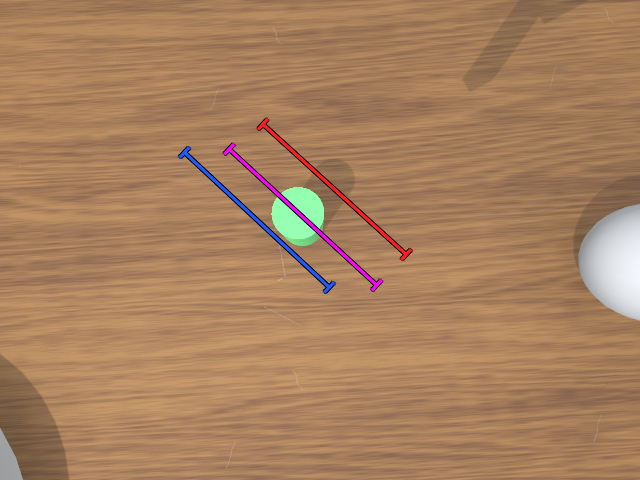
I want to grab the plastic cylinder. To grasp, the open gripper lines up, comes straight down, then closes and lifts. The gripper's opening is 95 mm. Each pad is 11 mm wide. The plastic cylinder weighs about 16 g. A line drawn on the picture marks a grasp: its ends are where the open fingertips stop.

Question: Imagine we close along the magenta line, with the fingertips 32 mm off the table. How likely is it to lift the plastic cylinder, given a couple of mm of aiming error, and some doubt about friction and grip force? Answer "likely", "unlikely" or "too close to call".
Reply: likely
